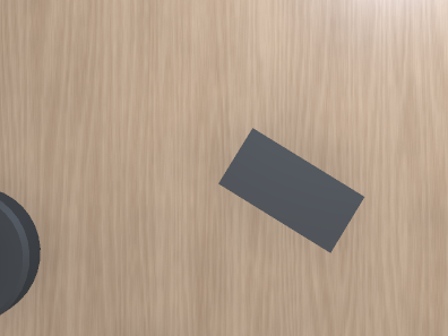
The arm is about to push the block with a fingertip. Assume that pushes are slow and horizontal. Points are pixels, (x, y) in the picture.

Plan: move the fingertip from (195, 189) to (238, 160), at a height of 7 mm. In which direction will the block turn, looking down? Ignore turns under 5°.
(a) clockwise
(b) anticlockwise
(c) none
a
